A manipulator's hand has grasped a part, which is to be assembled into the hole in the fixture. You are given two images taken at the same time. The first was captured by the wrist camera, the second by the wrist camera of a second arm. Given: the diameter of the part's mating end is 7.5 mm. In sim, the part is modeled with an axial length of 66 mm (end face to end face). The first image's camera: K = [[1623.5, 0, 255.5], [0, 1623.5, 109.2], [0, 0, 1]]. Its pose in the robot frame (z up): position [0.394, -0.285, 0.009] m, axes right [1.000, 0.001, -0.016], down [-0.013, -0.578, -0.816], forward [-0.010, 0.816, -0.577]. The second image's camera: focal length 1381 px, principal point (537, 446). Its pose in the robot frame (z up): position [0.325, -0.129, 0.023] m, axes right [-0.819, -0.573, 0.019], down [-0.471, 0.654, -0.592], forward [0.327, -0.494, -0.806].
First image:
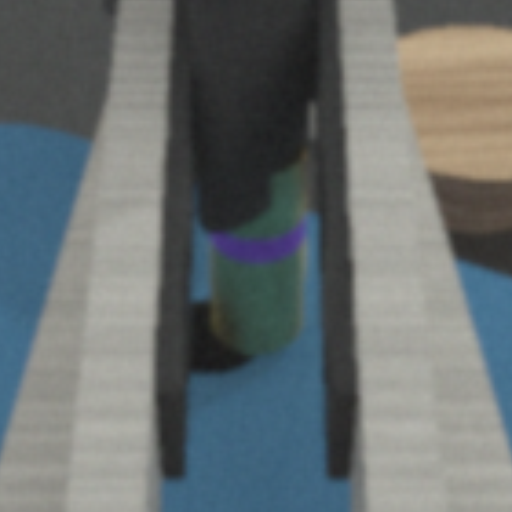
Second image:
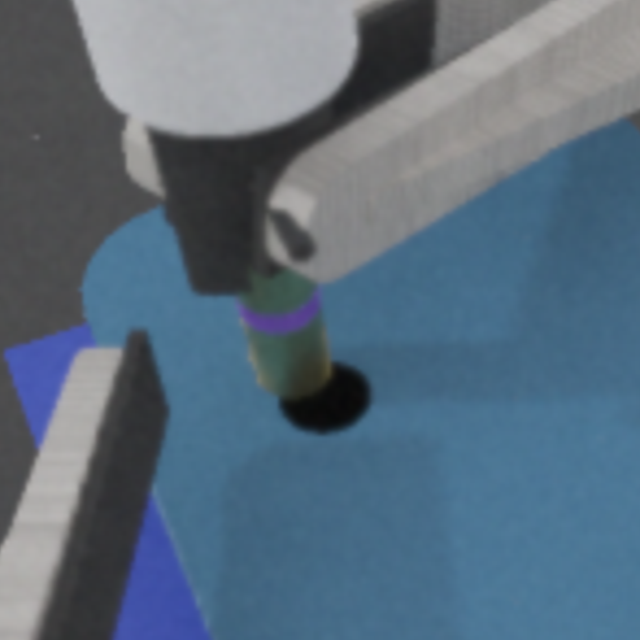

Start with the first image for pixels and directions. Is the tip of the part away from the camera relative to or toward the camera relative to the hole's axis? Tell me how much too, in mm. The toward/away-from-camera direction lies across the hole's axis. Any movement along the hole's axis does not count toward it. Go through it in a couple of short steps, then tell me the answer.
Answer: The first image: tip at (257, 324), hole at (210, 335)
The second image: tip at (293, 369), hole at (325, 397)
Let g be the gap along the axis, d the offset away from the first image's camera, and s the offset to the right in the first image
s ≈ 3.9 mm
In the first image it looks 0.8 mm out along the axis: 0.73 g + 0.68 d - 0.01 s = 0.8
In the second image it looks 3.1 mm out along the axis: 0.63 g - 0.54 d + 0.56 s = 3.1
Solving: g = 1.3 mm, d = -0.2 mm
Final answer: 0.2 mm toward
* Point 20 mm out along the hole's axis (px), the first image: (201, 140)
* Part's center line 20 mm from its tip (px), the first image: (256, 125)
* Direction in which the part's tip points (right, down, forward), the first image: [0.01, 0.82, 0.57]
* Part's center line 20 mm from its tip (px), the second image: (263, 221)
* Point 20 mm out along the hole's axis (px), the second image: (301, 252)
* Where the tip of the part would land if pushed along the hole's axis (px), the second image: (295, 378)
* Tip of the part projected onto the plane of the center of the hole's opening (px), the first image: (258, 336)
